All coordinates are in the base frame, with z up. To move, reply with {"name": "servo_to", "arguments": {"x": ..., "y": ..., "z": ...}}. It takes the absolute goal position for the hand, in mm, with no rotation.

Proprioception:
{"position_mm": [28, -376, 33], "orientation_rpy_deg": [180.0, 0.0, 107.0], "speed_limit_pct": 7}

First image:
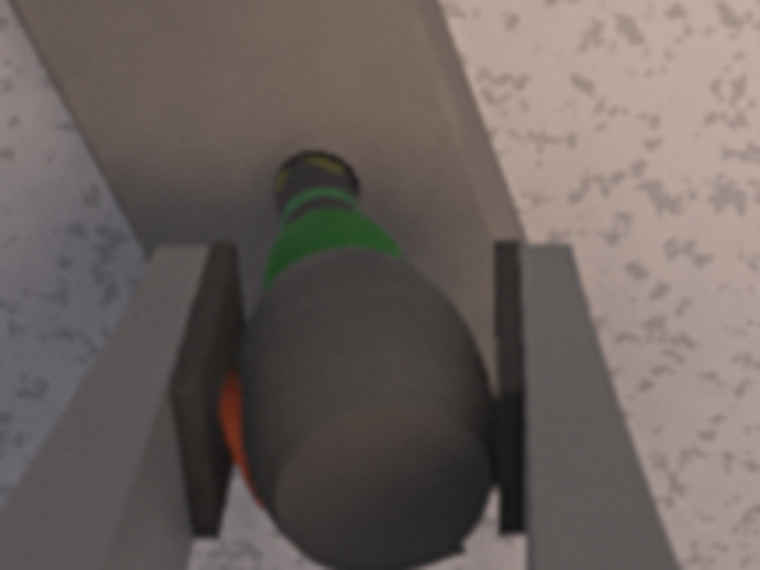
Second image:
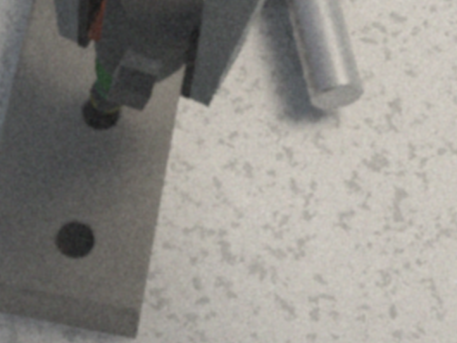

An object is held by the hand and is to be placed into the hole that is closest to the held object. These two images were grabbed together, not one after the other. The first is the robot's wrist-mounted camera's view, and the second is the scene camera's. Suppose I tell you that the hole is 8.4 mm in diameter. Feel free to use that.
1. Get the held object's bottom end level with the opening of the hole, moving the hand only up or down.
{"name": "servo_to", "arguments": {"x": 28, "y": -376, "z": 29}}

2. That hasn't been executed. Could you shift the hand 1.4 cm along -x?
{"name": "servo_to", "arguments": {"x": 14, "y": -376, "z": 33}}
